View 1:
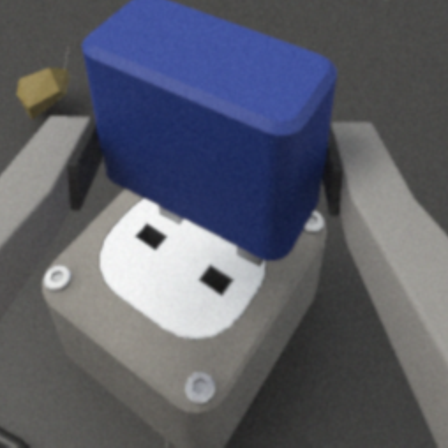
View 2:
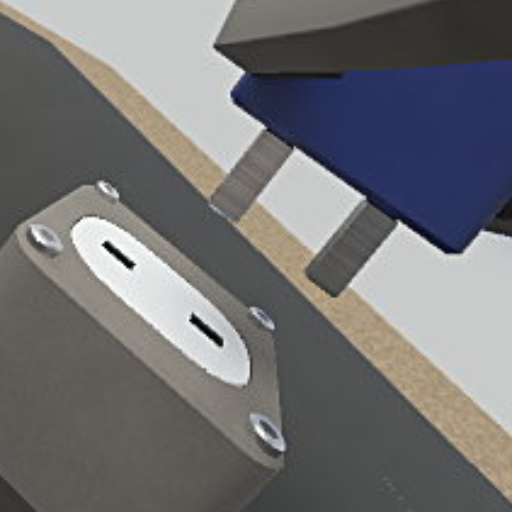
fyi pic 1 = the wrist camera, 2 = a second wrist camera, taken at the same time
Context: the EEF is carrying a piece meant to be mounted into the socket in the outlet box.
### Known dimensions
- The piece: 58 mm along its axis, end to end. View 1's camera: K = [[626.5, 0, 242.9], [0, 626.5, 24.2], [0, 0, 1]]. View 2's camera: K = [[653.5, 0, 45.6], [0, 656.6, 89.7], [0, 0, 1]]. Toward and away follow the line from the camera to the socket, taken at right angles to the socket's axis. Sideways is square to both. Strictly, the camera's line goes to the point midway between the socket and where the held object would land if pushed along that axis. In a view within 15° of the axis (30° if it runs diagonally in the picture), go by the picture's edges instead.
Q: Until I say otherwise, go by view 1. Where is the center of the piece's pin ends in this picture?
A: (211, 234)

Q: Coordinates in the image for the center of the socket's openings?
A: (182, 257)

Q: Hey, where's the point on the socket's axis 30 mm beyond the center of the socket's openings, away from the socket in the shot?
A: (177, 191)

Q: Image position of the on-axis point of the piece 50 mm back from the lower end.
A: (207, 81)

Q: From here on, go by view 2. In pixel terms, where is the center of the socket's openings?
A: (161, 291)

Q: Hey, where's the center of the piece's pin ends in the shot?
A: (269, 248)

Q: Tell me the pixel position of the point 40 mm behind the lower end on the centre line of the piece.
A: (405, 78)

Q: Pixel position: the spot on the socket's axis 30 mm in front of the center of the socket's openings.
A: (258, 176)

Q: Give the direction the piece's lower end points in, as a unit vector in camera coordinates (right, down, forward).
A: [-0.57, 0.81, 0.15]

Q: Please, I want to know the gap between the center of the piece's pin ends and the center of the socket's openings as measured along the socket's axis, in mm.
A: 20 mm

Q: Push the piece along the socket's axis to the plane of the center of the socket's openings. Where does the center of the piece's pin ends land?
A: (202, 326)

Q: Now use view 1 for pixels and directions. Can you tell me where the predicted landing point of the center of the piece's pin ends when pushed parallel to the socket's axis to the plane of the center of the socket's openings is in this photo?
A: (213, 277)

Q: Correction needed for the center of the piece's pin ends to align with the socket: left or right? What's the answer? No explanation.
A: left

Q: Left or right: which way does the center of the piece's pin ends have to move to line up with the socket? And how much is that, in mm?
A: left, 8 mm

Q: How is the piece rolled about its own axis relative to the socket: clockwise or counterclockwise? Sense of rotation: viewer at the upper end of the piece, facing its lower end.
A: counterclockwise

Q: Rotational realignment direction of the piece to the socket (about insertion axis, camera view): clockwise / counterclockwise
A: clockwise

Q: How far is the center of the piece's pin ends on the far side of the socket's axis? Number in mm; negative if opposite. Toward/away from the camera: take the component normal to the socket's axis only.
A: -6

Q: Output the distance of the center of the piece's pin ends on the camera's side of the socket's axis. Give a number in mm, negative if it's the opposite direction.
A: 6

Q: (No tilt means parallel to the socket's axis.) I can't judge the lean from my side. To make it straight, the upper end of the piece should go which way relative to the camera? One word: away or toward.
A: toward

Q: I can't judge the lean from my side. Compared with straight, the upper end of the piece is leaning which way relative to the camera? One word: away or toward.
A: away

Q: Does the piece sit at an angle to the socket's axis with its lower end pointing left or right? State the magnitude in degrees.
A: left, 0.1 deg

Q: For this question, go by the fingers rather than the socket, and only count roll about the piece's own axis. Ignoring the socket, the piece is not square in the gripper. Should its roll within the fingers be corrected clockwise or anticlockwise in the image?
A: Anticlockwise

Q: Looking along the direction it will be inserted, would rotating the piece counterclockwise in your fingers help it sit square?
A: Yes

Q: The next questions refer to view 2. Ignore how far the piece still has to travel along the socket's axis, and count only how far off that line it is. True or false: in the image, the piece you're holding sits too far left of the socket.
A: False

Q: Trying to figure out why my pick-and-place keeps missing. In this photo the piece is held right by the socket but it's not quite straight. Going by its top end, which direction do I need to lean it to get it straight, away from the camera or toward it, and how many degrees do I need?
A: Toward the camera, 1.8°

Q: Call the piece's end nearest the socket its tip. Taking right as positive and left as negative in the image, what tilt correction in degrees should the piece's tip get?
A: -1.9°
